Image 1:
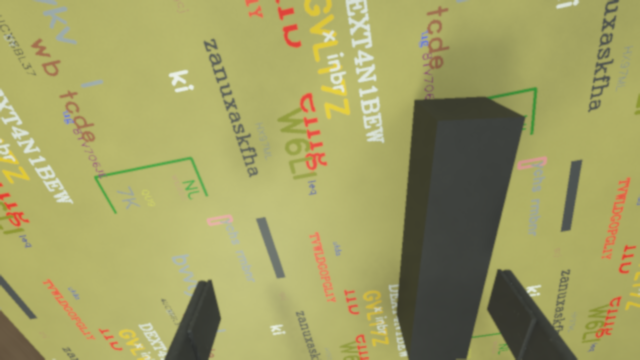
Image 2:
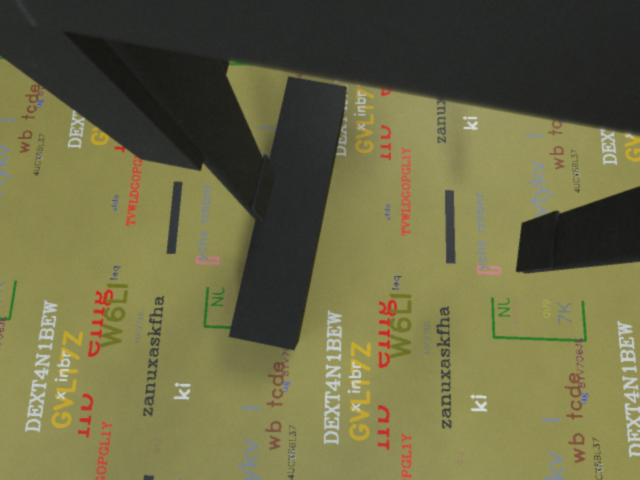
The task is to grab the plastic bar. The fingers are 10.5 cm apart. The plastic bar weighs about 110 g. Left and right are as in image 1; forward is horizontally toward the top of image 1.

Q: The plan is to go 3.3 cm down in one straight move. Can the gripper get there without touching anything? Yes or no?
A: No
